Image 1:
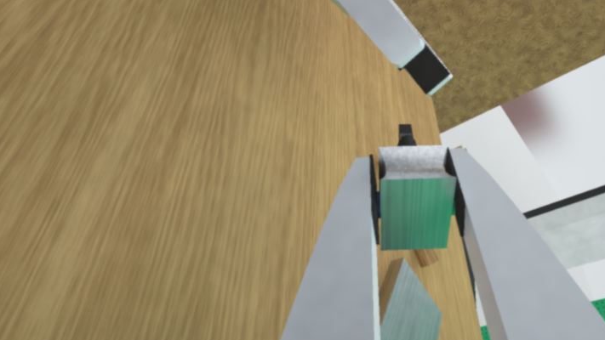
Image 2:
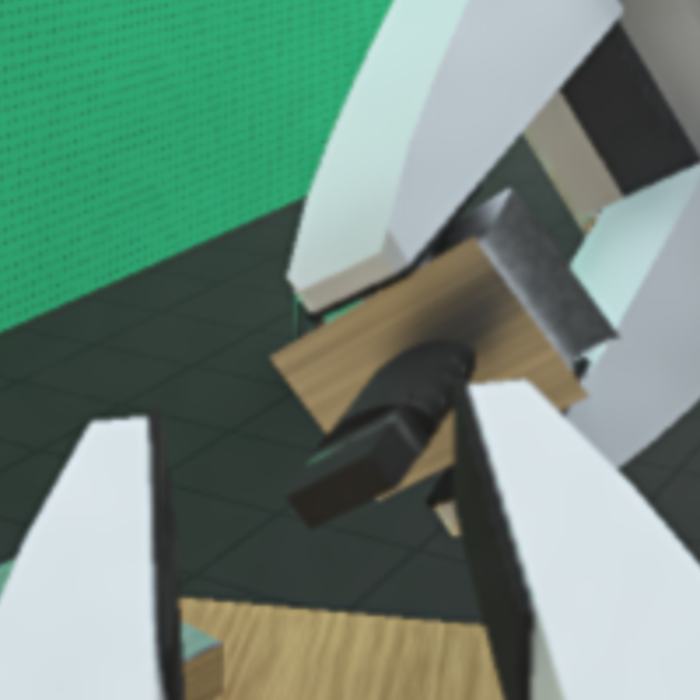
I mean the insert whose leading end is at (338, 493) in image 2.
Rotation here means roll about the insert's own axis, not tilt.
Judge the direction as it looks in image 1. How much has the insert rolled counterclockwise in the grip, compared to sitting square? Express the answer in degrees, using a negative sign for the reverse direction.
-5
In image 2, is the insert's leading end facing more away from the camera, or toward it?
Toward
